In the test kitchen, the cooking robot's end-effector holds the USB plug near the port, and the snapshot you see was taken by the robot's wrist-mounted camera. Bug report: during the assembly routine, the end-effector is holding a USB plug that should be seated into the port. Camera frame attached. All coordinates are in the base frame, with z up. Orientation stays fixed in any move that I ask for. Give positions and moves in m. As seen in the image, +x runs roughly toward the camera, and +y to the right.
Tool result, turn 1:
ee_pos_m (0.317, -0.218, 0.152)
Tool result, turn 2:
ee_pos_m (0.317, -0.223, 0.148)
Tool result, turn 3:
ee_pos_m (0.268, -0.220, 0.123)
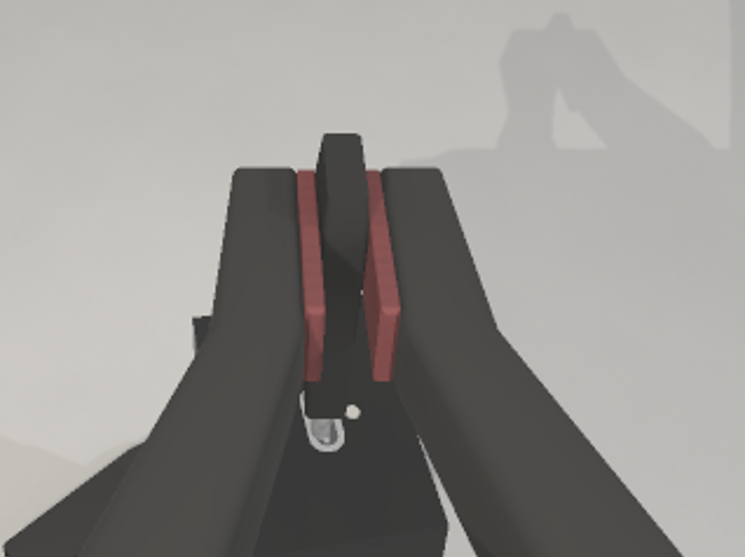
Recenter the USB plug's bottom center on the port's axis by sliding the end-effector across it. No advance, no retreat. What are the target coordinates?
(0.264, -0.219, 0.123)
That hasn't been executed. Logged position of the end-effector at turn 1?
(0.317, -0.218, 0.152)
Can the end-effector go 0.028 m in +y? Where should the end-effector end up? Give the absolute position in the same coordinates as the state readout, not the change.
(0.268, -0.192, 0.123)
